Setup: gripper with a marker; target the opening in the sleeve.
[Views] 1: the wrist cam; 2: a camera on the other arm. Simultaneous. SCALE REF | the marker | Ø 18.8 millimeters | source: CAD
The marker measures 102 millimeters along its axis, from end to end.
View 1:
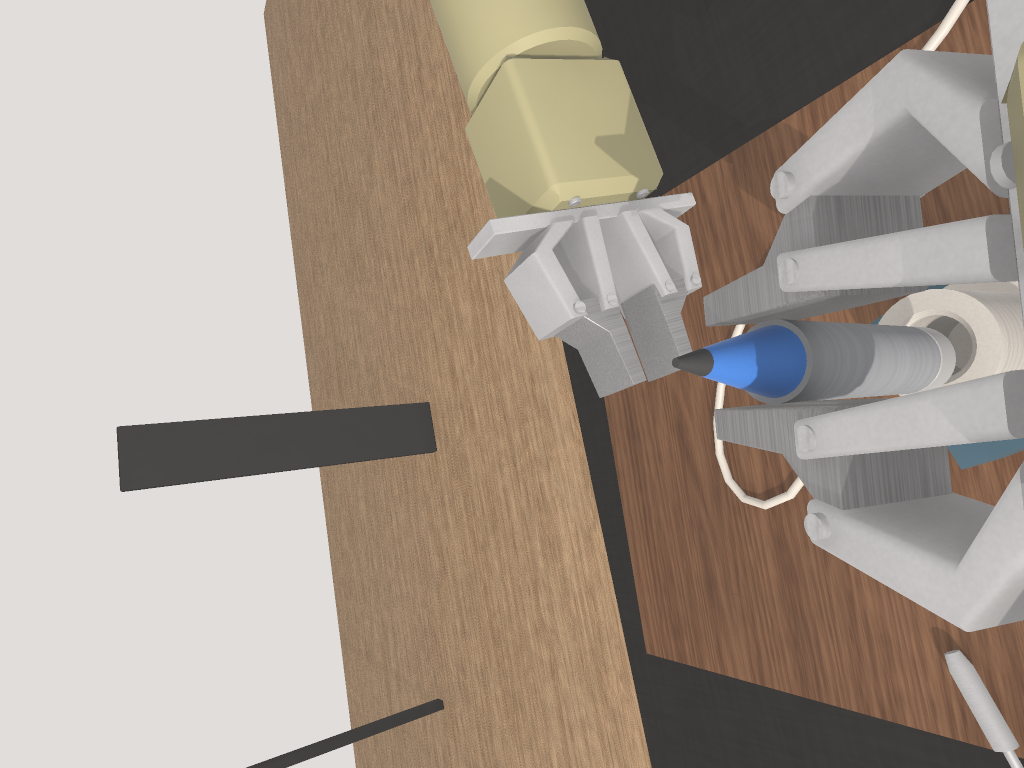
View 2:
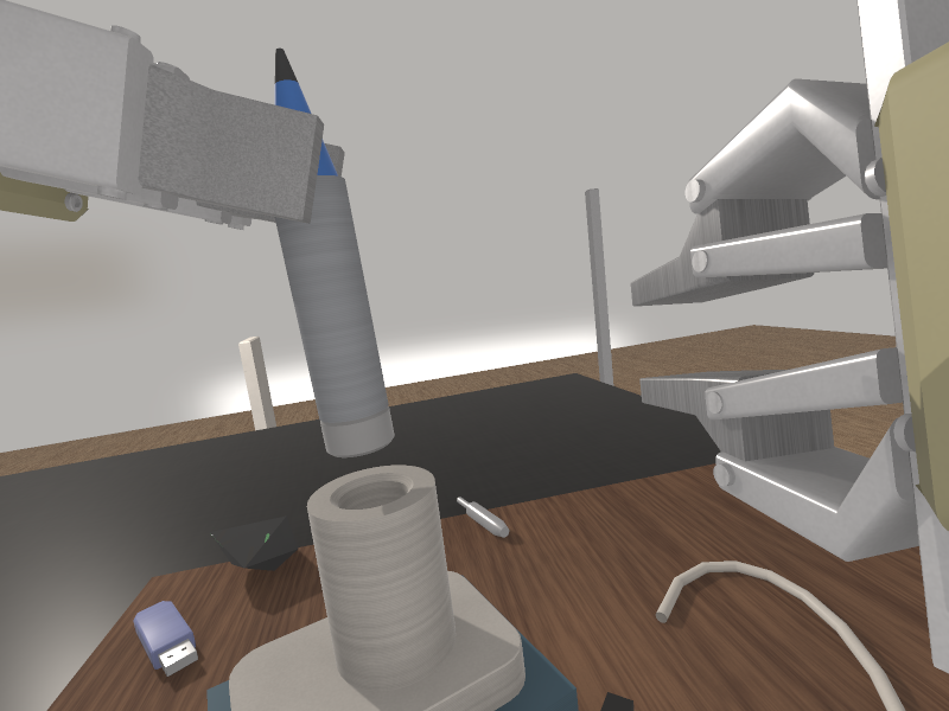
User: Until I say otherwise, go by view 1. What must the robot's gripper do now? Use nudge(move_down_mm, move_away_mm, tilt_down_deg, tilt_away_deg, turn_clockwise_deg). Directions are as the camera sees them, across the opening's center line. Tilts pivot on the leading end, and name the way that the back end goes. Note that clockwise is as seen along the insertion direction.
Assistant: nudge(-3.4, 1.8, 2, 2, 0)
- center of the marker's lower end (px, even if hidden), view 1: (919, 360)
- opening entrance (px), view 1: (932, 347)
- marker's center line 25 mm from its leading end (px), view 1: (875, 360)
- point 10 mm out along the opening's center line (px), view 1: (915, 348)
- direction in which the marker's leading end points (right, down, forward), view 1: [0.83, -0.03, 0.55]
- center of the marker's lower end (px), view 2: (361, 445)
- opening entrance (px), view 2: (372, 489)
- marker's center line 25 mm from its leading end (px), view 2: (343, 358)
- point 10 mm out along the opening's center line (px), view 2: (366, 455)
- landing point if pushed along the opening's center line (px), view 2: (368, 485)
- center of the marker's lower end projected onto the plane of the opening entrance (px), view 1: (939, 358)
